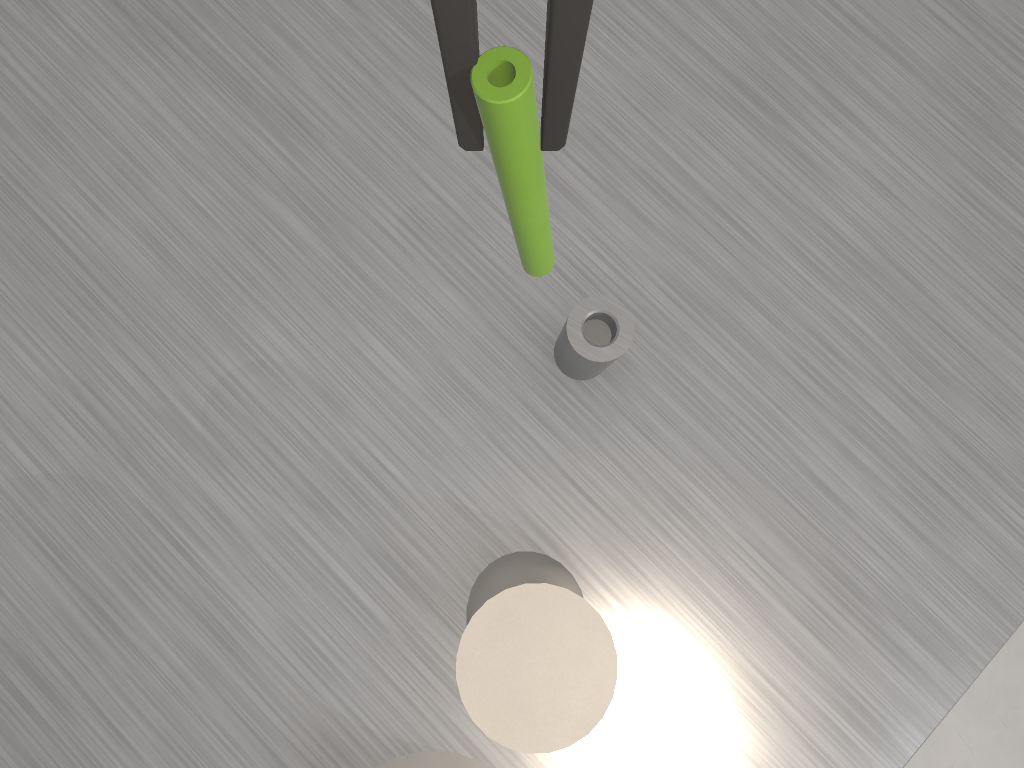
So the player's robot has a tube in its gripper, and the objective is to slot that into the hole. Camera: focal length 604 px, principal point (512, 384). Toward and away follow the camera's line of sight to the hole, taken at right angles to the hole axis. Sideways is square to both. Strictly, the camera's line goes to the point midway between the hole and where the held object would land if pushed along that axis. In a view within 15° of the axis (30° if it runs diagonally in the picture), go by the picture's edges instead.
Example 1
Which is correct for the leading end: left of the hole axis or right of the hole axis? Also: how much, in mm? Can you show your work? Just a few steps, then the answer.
Leading end at (538, 260), hole at (600, 328)
Gap along the axis ≈ 16.0 mm
Pushed straight in, it lands at (534, 276)
Its miss has a component of 81.0 px left
Scale that way ≈ 2.83 px/mm
Offset = 81.0 / 2.83 = 28.6 mm
Answer: Left, 28.6 mm
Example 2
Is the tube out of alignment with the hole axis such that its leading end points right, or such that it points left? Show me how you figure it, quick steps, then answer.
Leading end at (538, 260)
50 mm back along its center line: (524, 191)
If it were straight, that would be at (552, 193)
The difference has a component of 26.2 px left
At about 4.04 px/mm, that's 26.2 / 4.04 = 6.5 mm
Its back end leans asin(6.5 / 50) = 7° that way, so its leading end points right
Answer: Right
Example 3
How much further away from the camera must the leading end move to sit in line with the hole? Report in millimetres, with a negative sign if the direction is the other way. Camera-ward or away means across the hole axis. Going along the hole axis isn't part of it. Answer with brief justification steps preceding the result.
Leading end at (538, 260), hole at (600, 328)
Gap along the axis ≈ 16.0 mm
Pushed straight in, it lands at (534, 276)
Its miss has a component of 21.7 px away from the camera
Scale that way ≈ 2.75 px/mm
Offset = 21.7 / 2.75 = 7.9 mm
Answer: -7.9
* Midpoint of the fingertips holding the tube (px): (511, 144)
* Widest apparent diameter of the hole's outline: 34 px
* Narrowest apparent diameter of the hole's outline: 33 px
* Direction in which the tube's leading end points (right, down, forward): [0.11, 0.14, 0.98]
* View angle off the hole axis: 16°
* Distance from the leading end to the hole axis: 29.7 mm
